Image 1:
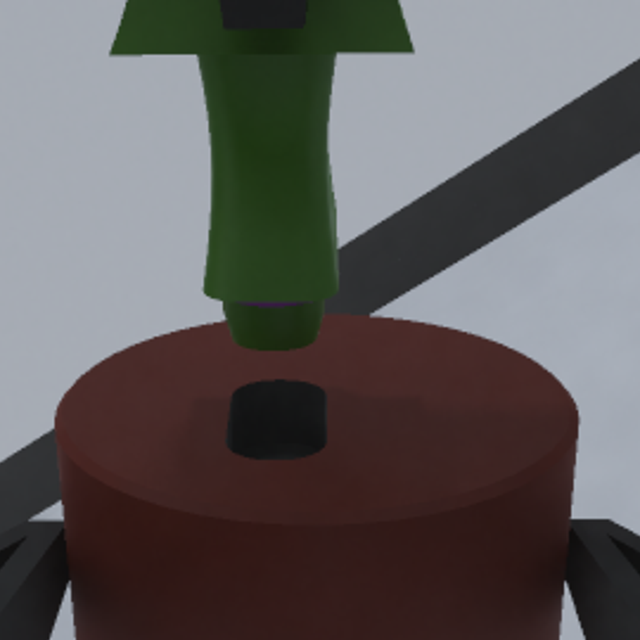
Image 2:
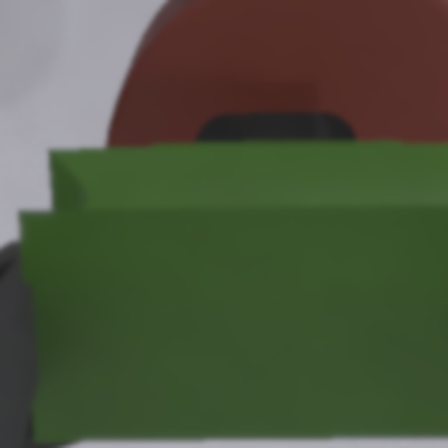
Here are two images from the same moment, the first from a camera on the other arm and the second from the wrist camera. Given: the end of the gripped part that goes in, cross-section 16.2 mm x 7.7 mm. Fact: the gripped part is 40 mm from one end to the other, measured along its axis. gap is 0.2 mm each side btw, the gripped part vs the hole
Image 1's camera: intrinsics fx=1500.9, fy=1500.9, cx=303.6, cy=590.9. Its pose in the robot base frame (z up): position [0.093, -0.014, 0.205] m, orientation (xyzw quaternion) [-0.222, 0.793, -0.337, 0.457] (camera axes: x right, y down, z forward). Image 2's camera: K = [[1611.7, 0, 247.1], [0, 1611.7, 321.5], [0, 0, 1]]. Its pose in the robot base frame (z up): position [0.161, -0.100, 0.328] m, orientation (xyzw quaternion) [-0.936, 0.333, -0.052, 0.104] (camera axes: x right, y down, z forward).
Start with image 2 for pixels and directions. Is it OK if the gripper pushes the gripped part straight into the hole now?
Yes. It's lined up and straight, so slide it straight in.
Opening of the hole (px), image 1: (277, 417)
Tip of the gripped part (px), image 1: (276, 319)
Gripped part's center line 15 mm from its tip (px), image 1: (272, 124)
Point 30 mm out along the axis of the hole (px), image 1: (270, 29)
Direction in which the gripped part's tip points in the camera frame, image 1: [0.01, 0.87, 0.50]
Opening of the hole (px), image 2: (276, 151)
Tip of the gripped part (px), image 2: (276, 174)
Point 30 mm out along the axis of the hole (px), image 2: (276, 247)
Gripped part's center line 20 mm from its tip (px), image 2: (276, 240)
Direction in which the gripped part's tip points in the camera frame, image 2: [0.02, -0.37, 0.93]
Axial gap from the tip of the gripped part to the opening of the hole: 8.3 mm
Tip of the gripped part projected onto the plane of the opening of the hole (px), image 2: (276, 151)
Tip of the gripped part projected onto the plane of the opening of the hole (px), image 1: (277, 417)
